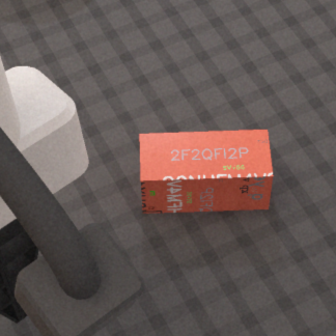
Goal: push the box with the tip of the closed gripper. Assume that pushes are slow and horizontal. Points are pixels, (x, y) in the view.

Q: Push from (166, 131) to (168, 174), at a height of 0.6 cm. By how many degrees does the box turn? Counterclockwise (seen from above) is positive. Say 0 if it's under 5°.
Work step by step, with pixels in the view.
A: In the view, it goes mostly down.
The center of mass is at (204, 171). Projected to the push's height, it's at (204, 181).
The push's line passes left of the center of mass.
Pushing down, left of the center of mass, turns it counterclockwise.
Answer: 26
